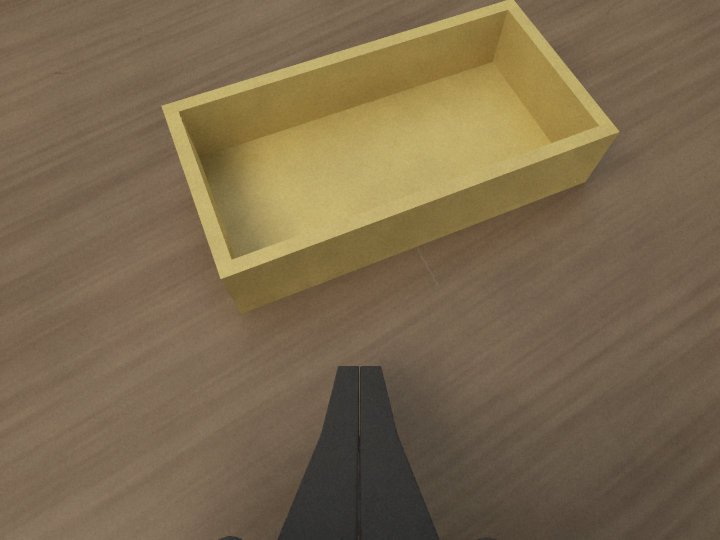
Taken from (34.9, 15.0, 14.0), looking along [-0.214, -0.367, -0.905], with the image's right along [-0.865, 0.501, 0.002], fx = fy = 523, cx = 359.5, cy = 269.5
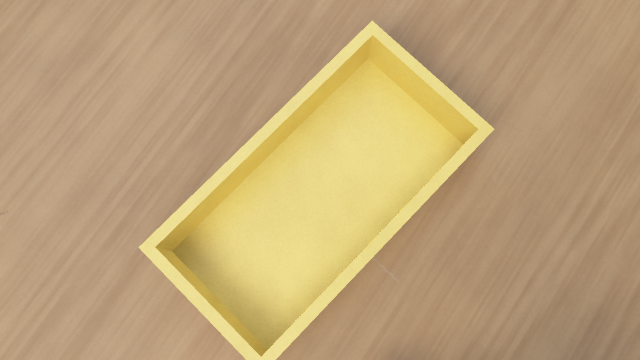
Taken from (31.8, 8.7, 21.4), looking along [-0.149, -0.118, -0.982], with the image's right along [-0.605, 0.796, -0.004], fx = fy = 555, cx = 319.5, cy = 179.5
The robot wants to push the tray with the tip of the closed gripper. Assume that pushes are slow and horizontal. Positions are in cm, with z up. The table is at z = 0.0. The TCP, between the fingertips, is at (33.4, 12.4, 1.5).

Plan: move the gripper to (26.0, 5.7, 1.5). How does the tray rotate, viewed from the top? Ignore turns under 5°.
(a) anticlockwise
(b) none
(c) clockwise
a

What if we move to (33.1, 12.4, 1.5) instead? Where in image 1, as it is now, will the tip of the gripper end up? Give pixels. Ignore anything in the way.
(370, 372)

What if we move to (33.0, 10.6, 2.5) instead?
(336, 294)

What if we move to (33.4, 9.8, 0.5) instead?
(312, 307)

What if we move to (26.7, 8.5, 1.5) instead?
(490, 154)
